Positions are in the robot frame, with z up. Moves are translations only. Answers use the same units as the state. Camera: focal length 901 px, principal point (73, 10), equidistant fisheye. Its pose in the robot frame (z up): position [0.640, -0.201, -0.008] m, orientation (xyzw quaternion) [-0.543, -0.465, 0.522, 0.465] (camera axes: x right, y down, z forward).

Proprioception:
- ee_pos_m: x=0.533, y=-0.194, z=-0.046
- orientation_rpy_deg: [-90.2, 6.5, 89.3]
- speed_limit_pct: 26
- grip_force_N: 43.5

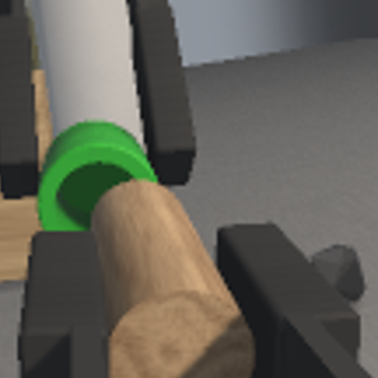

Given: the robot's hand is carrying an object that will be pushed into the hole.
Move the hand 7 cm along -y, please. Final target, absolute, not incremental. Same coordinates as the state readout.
x=0.533, y=-0.264, z=-0.046

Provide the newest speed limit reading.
26%

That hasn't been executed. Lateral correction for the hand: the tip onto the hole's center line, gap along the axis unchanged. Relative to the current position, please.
x=0.000, y=-0.005, z=0.000
